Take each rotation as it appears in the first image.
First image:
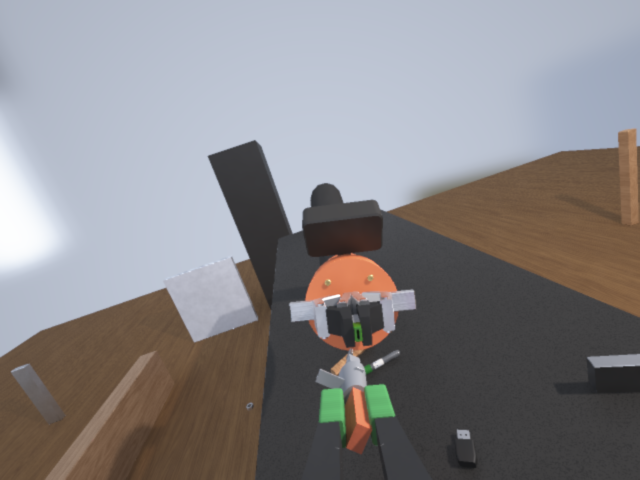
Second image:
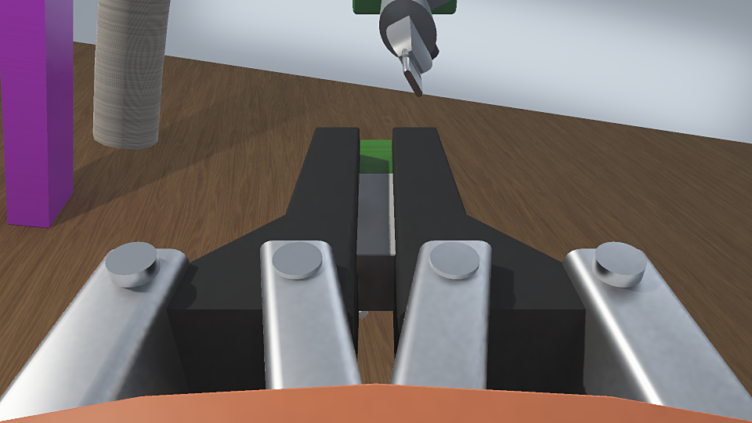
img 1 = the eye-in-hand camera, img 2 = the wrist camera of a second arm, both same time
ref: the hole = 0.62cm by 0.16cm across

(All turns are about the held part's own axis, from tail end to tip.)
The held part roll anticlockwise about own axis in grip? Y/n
No
